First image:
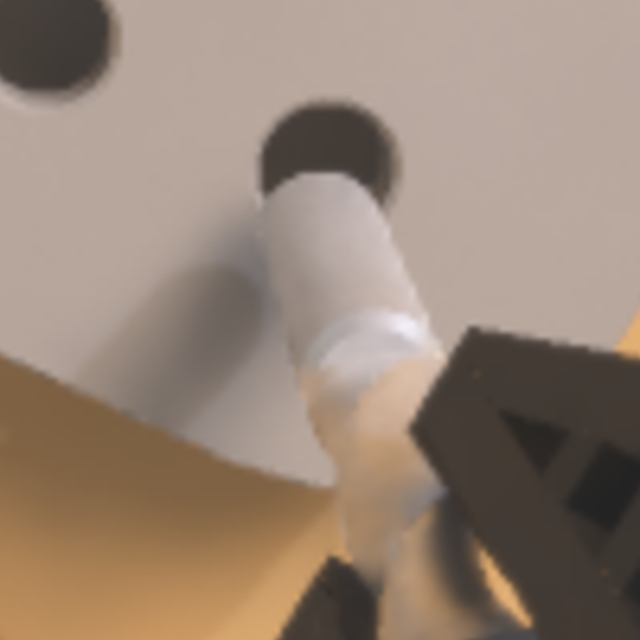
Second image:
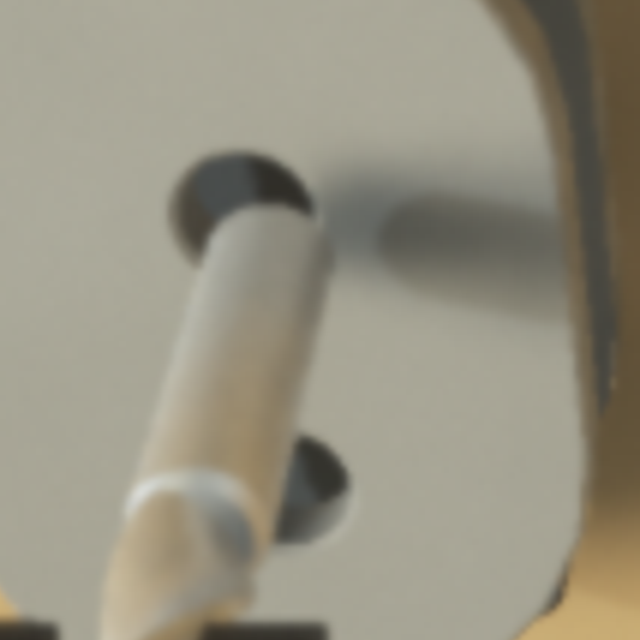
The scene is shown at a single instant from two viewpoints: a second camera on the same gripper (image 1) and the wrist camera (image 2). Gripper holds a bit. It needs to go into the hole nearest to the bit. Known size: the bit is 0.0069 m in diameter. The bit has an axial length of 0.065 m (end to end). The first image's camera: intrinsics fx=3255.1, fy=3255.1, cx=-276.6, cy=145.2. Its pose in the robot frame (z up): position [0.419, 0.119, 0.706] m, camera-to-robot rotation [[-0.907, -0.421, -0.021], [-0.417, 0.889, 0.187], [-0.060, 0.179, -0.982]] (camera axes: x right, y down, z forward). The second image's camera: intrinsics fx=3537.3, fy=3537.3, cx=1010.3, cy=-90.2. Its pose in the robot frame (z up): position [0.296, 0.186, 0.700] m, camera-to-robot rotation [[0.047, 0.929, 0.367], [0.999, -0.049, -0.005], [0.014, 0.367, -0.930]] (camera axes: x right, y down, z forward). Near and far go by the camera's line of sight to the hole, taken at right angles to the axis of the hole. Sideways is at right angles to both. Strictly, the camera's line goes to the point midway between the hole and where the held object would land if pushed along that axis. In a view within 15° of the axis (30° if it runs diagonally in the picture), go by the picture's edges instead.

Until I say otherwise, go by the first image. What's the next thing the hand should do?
Tilt the bit's rear end 3° up in the image, pivoting on its leading end. Shift the bit 1.0 mm right and 2.3 mm up in the image. Then slide it straight in.
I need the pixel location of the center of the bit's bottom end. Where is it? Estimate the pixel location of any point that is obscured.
(318, 228)
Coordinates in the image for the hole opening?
(326, 172)
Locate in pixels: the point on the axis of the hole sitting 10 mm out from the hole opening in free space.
(348, 206)
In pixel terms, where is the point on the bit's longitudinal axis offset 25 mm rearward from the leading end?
(365, 357)
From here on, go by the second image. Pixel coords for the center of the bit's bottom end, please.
(272, 256)
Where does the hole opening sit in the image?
(245, 218)
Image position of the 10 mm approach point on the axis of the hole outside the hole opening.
(210, 301)
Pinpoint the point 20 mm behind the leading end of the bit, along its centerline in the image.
(222, 439)
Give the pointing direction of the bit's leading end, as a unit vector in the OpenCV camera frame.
[-0.07, -0.37, 0.93]
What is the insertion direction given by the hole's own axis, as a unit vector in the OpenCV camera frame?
[-0.01, -0.37, 0.93]
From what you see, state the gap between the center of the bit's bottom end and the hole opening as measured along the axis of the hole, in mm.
5.0
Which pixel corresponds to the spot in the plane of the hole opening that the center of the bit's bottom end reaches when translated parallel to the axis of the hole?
(288, 215)
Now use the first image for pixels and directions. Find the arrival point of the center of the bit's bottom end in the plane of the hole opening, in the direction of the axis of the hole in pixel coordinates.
(308, 210)
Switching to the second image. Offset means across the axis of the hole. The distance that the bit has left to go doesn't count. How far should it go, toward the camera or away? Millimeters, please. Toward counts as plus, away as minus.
-1.2 mm
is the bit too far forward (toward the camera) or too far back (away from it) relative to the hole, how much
too far forward, 1.2 mm
